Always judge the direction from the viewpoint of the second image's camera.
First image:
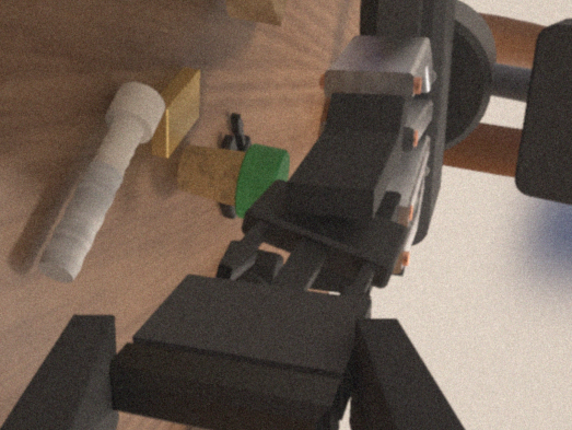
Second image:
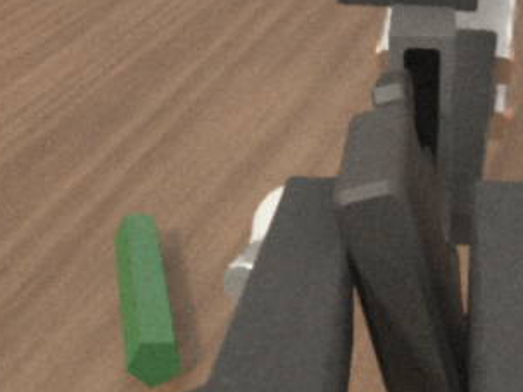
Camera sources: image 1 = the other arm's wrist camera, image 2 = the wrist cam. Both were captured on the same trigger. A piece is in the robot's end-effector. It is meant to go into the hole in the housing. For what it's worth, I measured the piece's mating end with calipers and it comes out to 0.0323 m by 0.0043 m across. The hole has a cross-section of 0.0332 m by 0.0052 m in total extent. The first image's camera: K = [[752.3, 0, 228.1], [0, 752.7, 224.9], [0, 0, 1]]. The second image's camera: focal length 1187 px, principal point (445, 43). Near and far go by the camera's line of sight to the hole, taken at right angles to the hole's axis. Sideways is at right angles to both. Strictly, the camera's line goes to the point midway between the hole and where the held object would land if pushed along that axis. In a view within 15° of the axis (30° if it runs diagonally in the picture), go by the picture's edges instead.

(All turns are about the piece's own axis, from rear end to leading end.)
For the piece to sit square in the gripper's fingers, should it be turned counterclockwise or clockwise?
Clockwise
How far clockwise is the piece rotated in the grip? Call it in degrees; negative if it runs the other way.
-16
